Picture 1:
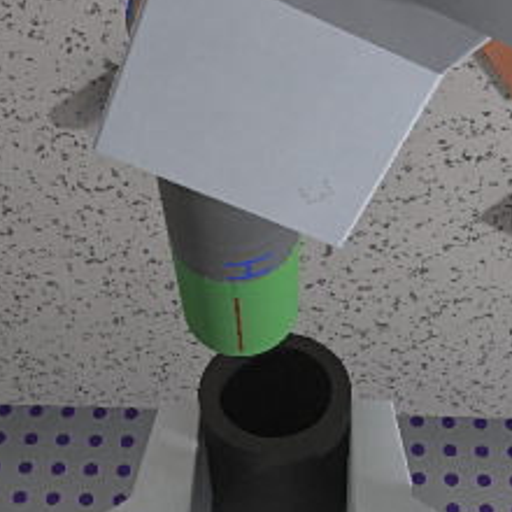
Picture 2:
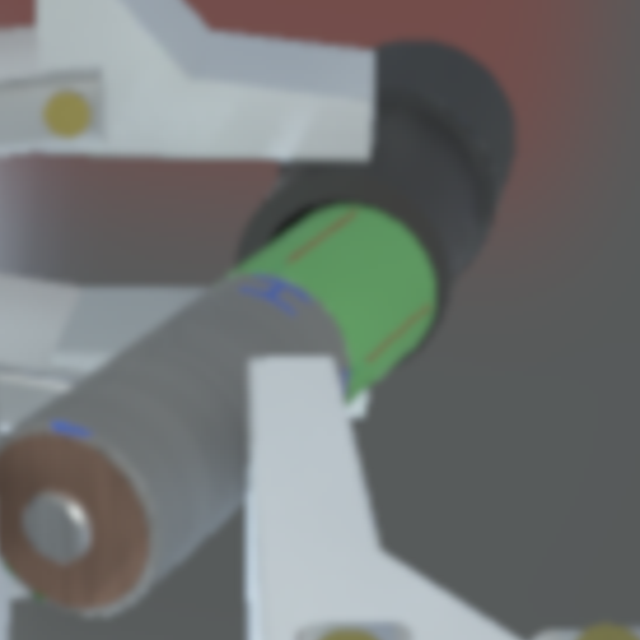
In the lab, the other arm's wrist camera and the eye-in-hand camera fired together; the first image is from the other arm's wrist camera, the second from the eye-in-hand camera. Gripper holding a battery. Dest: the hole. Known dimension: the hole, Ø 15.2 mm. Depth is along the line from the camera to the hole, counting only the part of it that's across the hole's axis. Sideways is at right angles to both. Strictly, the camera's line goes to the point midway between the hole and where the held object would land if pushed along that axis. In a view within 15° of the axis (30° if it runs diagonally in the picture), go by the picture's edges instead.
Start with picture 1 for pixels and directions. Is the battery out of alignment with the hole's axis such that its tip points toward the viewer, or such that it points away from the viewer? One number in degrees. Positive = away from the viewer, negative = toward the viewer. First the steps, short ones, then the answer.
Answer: Tip at (240, 305)
20 mm back along its center line: (233, 217)
If it were straight, that would be at (230, 182)
The difference has a component of 30.6 px toward the viewer
At about 6.34 px/mm, that's 30.6 / 6.34 = 4.8 mm
Its back end leans asin(4.8 / 20) = 14° that way, so its tip points away from the viewer
So: 14
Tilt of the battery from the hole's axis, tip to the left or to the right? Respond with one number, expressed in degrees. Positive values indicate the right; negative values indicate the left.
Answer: 0
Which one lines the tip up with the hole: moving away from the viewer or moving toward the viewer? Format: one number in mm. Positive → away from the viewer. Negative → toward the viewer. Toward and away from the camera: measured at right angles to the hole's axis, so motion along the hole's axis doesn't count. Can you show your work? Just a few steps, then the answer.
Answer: Picture 1: tip at (240, 305), hole at (274, 390)
Picture 2: tip at (359, 283), hole at (341, 277)
Let g be the gap along the axis, d the offset away from picture 1's camera, and s the offset to the right in picture 1
s ≈ -3.6 mm
In picture 1 it looks 10.7 mm out along the axis: 0.61 g + 0.8 d + 0.02 s = 10.7
In picture 2 it looks -0.3 mm out along the axis: 0.36 g - 0.47 d + 0.8 s = -0.3
Solving: g = 12.4 mm, d = 4.0 mm
So: -4.0
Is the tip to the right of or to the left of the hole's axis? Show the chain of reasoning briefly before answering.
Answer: Tip at (240, 305), hole at (274, 390)
Gap along the axis ≈ 12.5 mm
Pushed straight in, it lands at (246, 368)
Its miss has a component of 27.1 px to the left
Scale that way ≈ 7.52 px/mm
Offset = 27.1 / 7.52 = 3.6 mm
So: Left
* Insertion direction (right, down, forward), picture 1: [0.00, 0.60, 0.80]
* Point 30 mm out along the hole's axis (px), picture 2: (278, 396)
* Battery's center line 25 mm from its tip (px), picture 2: (230, 387)
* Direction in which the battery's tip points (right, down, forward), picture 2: [0.46, -0.34, 0.82]
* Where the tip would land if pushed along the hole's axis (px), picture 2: (381, 239)
